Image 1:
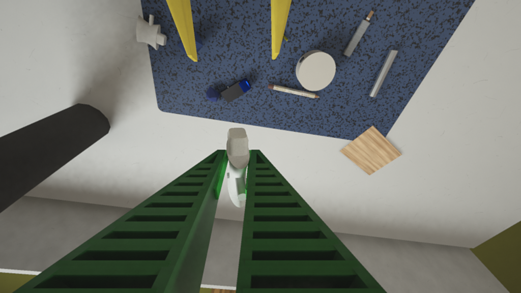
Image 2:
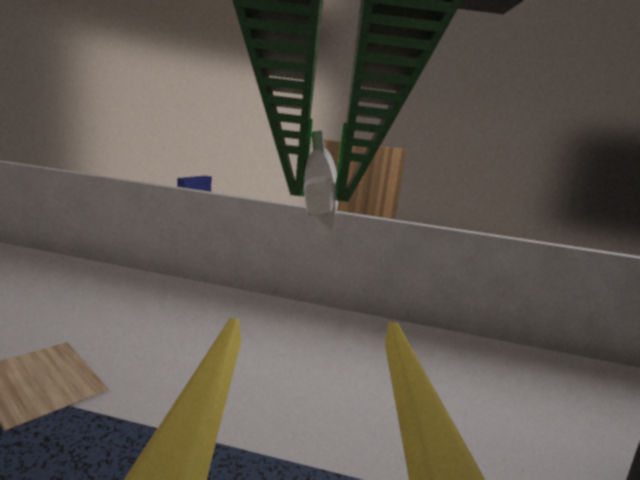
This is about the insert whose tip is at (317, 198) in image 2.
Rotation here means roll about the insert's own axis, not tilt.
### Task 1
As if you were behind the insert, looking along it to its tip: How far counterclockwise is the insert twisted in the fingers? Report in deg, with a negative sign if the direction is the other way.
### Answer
-12
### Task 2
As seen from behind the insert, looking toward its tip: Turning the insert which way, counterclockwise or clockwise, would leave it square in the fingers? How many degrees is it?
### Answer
Counterclockwise, 12°
